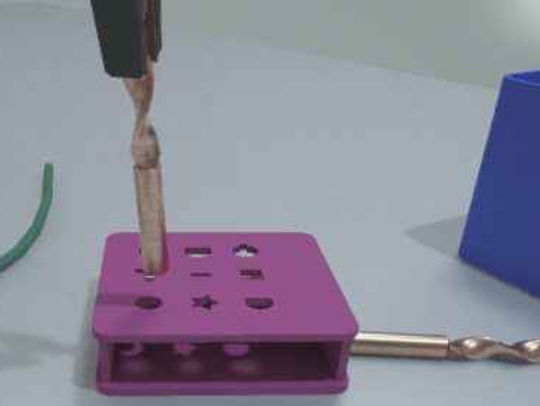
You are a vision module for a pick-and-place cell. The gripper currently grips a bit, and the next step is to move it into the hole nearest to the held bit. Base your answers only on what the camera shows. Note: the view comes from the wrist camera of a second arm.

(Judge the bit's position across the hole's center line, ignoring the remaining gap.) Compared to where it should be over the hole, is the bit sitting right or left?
right

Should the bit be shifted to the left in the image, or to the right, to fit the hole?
It should be shifted to the left.

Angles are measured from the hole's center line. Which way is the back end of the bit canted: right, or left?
It's canted left.

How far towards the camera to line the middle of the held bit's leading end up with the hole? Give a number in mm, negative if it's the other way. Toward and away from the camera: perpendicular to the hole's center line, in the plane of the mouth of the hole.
-1

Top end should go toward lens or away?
away

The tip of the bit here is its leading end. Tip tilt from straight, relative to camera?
10.9° away from the camera.
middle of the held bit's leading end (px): (156, 270)
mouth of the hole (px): (148, 302)
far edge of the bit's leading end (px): (156, 264)
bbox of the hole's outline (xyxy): [134, 296, 162, 309]
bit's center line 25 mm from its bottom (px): (150, 201)
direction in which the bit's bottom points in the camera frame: [0.05, 0.72, 0.69]
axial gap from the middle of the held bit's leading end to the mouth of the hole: 12 mm
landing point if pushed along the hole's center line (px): (157, 303)
